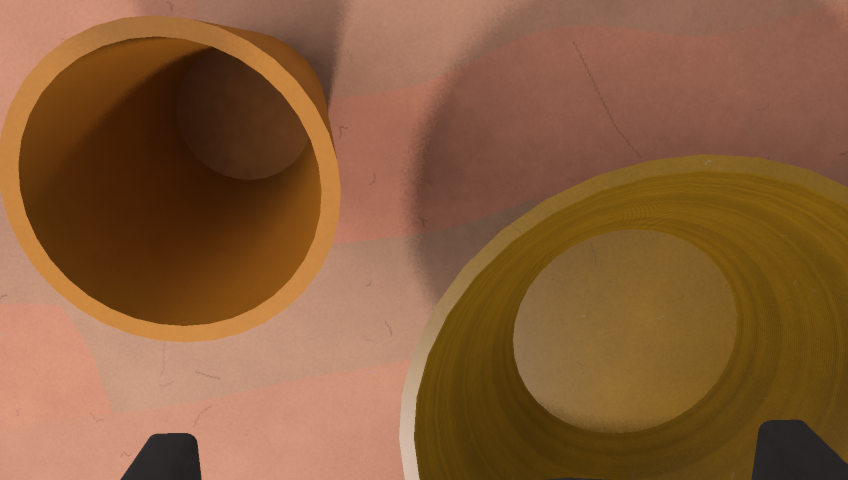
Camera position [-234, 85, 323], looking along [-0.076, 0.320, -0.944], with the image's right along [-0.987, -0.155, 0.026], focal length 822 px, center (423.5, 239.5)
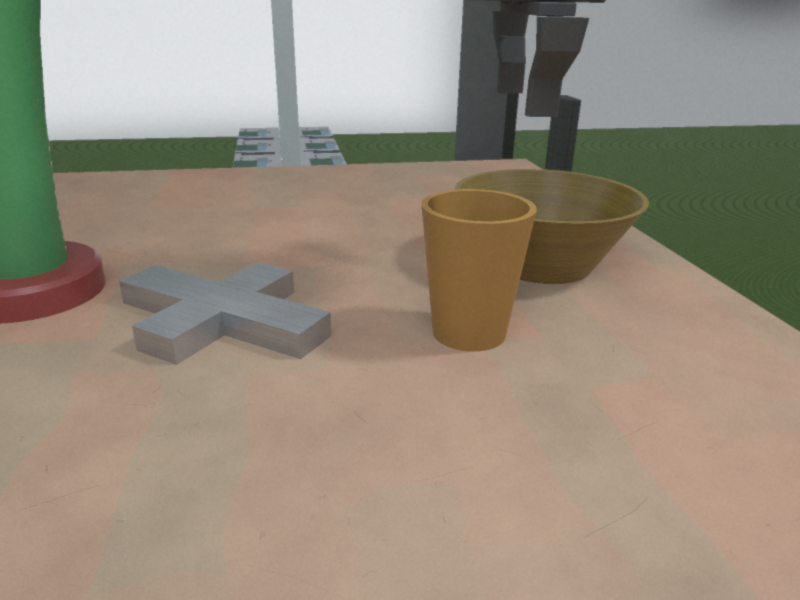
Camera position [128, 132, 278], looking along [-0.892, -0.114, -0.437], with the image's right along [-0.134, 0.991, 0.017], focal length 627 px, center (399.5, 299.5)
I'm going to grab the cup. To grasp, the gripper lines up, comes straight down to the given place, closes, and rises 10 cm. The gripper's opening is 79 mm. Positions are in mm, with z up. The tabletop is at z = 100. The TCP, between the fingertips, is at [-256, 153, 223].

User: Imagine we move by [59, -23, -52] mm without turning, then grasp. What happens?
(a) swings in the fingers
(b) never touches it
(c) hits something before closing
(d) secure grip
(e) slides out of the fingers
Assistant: d
